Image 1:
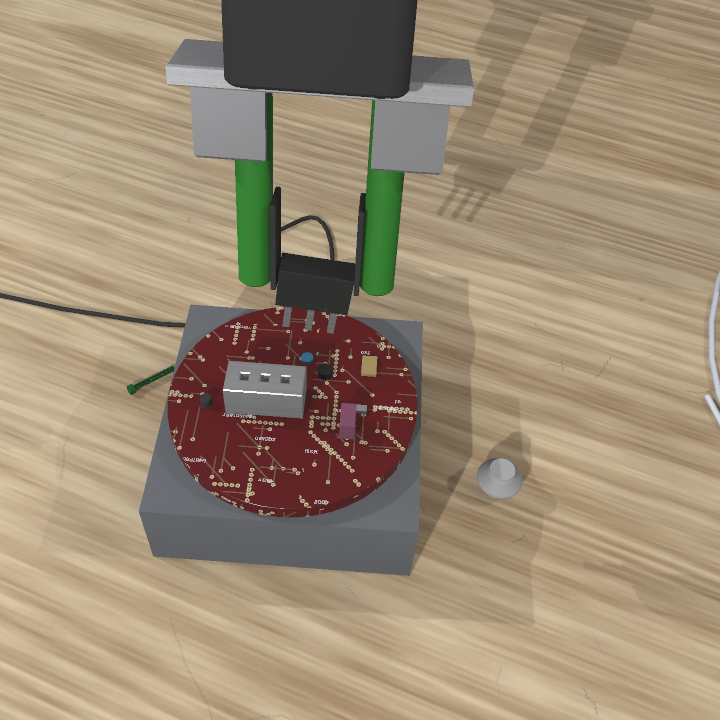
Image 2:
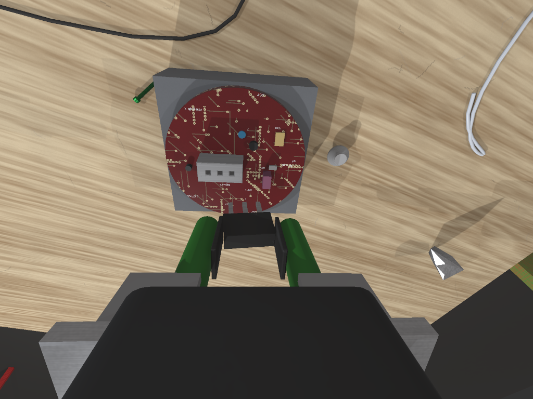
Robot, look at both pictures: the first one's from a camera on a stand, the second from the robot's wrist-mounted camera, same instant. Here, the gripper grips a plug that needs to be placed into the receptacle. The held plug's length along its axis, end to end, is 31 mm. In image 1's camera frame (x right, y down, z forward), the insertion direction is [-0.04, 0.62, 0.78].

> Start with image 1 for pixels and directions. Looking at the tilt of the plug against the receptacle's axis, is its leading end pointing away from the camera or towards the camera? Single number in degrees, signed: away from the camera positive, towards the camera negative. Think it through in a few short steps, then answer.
If it were straight, the plug would be seen about 41° from end-on
It's seen about 40° from end-on
Its back end leans 41 - 40 = 1° towards the camera, so its leading end points away from the camera
Answer: 1

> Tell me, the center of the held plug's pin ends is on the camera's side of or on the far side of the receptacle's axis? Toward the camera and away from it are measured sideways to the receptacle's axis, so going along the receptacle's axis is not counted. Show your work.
Image 1: leading end at (308, 327), receptacle at (265, 377)
Image 2: leading end at (244, 203), receptacle at (220, 173)
Let g be the gap along the axis, d the offset away from image 1's camera, and s the offset to the right in image 1
s ≈ 16.9 mm
In image 1 it looks 16.9 mm out along the axis: 0.61 g + 0.79 d - 0.03 s = 16.9
In image 2 it looks 14.4 mm out along the axis: 0.49 g - 0.82 d - 0.3 s = 14.4
Solving: g = 33.4 mm, d = -3.8 mm
Answer: camera's side

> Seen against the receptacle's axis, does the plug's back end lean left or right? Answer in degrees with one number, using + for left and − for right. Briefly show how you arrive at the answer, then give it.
Leading end at (308, 327)
30 mm back along its center line: (317, 269)
If it were straight, that would be at (308, 268)
The difference has a component of 9.6 px right
At about 3.02 px/mm, that's 9.6 / 3.02 = 3.2 mm
Its back end leans asin(3.2 / 30) = 6° that way, so its leading end points left
Answer: -6
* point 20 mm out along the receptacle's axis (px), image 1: (262, 345)
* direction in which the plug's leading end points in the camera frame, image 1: [-0.15, 0.61, 0.78]
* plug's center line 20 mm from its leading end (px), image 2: (247, 226)
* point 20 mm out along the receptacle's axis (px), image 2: (216, 188)
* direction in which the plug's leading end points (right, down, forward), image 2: [-0.16, -0.57, 0.81]
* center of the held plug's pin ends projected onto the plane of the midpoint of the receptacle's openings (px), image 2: (245, 175)
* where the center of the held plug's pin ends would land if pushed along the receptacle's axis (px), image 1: (308, 383)

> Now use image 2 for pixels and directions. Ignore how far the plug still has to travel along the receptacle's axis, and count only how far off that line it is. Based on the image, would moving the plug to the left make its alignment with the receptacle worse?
No

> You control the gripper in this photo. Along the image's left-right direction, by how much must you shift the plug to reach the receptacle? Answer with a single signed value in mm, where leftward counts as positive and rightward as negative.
+17.2 mm
